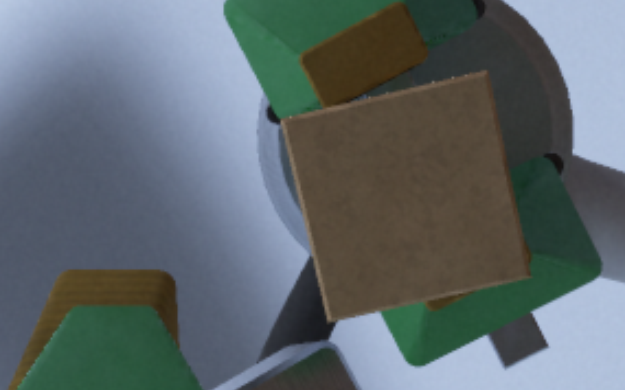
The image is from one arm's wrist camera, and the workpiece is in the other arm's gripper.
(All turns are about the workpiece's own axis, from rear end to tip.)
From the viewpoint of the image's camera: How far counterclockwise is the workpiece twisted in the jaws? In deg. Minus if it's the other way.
-14.7

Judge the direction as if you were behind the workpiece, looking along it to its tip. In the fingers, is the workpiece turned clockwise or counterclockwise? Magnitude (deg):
Counterclockwise, 14.7°

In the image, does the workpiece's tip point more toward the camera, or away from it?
Toward

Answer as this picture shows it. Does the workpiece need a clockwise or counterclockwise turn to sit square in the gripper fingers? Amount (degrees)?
Counterclockwise, 14.7°

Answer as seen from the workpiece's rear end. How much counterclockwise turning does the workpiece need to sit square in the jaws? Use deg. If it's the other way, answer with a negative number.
-14.7
